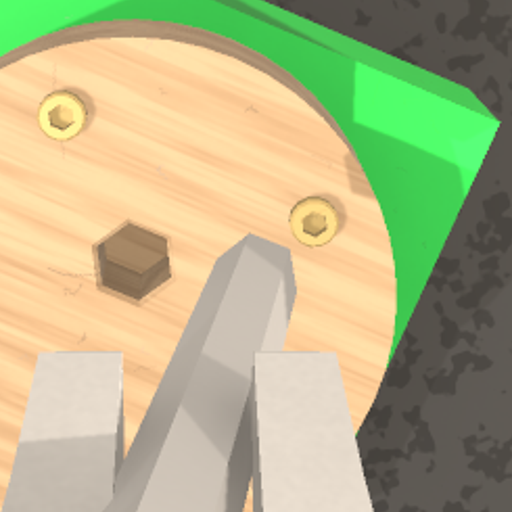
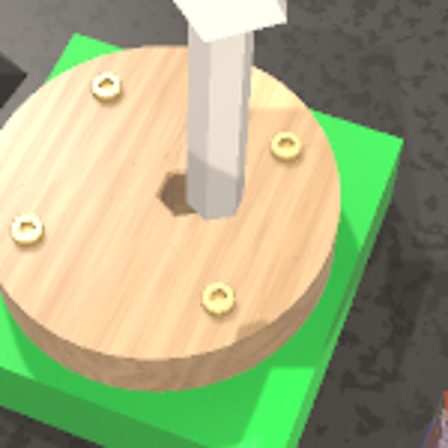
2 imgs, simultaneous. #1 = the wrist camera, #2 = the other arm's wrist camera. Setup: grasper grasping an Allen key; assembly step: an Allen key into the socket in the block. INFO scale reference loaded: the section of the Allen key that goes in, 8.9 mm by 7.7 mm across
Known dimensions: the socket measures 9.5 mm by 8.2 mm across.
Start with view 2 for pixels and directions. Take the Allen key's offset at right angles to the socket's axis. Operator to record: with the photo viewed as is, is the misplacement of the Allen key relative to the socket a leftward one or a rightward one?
Rightward
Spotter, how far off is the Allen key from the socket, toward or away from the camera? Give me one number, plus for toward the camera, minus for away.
+13.7 mm
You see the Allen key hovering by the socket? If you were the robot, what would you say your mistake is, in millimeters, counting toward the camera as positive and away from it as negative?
+13.7 mm
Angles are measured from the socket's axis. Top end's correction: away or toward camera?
toward
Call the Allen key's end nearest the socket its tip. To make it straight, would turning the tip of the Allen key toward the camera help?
No
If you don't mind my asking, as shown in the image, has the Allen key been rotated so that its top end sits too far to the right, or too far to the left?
Its top end sits 3° too far to the right.
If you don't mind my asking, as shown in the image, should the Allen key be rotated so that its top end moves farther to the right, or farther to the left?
Its top end should move 3° farther to the left.
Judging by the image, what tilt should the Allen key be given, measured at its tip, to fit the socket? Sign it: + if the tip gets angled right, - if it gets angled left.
3°
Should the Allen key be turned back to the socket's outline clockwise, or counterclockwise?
clockwise
